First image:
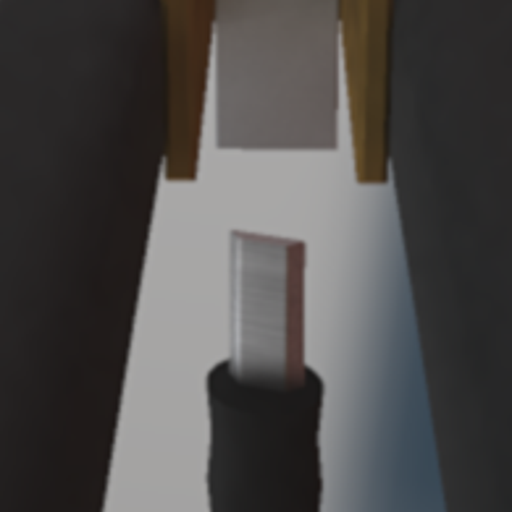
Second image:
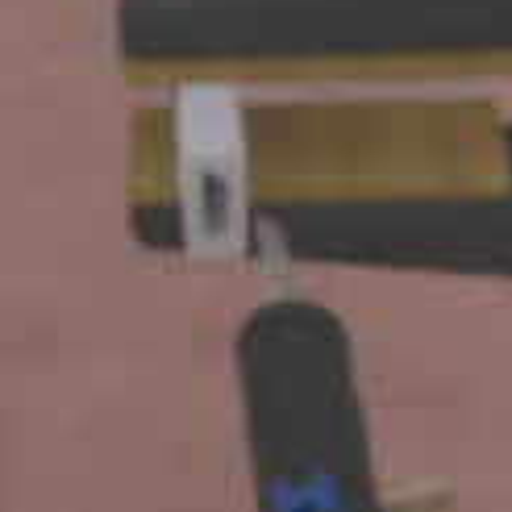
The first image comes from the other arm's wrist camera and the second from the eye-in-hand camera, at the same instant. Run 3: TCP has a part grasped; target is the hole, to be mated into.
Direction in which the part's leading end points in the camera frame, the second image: [-0.03, -0.68, 0.73]
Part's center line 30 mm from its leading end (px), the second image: [312, 472]
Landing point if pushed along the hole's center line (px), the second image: [266, 195]

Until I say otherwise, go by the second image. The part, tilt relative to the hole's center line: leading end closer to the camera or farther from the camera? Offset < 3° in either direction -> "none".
none
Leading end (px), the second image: [274, 245]
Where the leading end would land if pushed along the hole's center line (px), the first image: [265, 158]
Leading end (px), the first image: [265, 238]
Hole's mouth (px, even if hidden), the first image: [276, 137]
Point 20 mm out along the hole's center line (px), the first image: [275, 323]

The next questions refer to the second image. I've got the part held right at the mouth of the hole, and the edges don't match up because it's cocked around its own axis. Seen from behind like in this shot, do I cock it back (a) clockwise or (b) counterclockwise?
a
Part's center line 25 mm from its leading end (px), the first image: [264, 470]
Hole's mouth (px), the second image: [215, 207]

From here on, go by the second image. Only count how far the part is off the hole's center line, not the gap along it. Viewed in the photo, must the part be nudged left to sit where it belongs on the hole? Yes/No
Yes

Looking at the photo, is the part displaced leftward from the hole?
No

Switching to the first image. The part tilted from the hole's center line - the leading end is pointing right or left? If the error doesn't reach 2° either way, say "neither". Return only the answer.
neither
